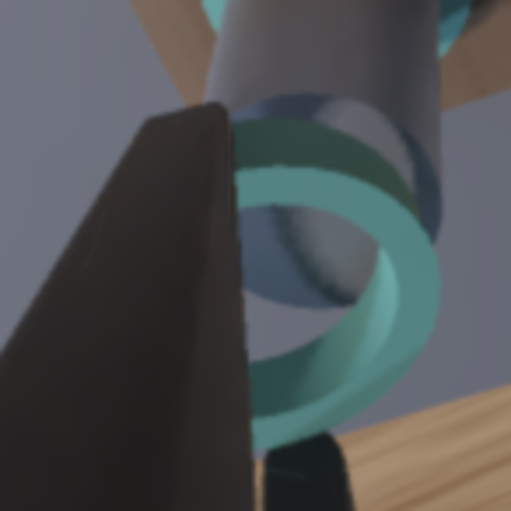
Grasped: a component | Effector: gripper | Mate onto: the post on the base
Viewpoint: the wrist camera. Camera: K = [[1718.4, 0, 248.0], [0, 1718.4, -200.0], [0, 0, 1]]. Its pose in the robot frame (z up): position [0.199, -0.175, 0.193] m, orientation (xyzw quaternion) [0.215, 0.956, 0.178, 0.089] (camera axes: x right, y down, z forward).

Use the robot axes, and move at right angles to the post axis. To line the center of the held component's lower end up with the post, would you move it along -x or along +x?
-x
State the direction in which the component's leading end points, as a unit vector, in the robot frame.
[0.19, -0.19, -0.96]
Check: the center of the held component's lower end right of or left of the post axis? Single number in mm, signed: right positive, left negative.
-5.2
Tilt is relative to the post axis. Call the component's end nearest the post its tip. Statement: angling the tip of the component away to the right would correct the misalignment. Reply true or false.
true
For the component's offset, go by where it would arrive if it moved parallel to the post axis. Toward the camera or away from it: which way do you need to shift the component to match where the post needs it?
Toward
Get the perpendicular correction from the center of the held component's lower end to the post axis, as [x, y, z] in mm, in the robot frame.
[-5.7, 0.8, 0.0]
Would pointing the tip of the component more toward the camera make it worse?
Yes
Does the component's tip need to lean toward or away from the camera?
It needs to lean away from the camera.
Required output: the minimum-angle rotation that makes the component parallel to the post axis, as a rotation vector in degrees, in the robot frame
[11, 11, 0]
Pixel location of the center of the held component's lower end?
(246, 261)
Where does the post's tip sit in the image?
(312, 204)
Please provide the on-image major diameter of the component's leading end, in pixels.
357
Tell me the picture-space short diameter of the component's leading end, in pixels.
269
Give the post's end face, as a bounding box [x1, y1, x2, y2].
[185, 93, 442, 309]
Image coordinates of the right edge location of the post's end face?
(441, 221)
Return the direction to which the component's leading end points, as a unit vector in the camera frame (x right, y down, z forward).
[-0.16, -0.45, 0.88]
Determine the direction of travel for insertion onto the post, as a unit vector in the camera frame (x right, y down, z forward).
[0.09, -0.38, 0.92]
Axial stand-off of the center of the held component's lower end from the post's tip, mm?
6.3 mm
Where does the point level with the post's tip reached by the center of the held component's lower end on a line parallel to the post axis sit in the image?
(253, 217)
